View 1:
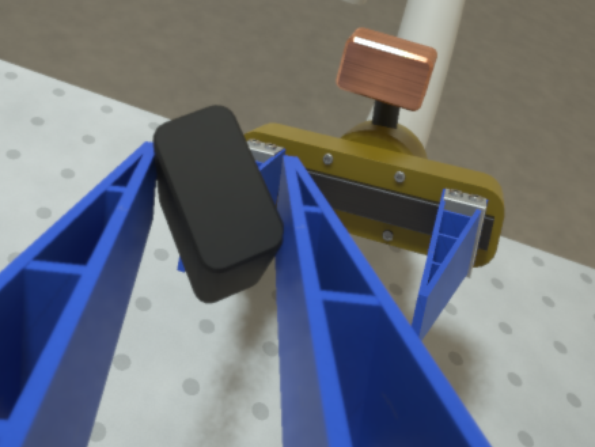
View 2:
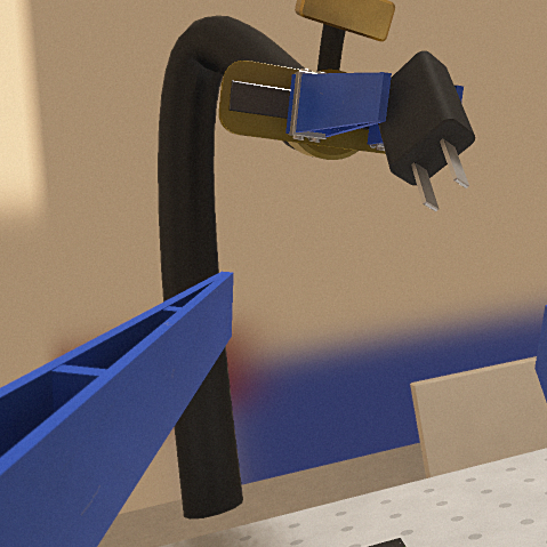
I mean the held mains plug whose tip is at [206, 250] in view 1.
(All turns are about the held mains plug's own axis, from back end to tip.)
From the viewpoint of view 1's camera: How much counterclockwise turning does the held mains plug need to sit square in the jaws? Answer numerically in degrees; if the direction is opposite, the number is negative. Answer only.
-28
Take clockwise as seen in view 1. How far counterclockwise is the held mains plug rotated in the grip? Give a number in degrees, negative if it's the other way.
28
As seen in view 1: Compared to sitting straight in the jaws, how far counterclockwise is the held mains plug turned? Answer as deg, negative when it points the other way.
28
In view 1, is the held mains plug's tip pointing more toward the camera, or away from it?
away
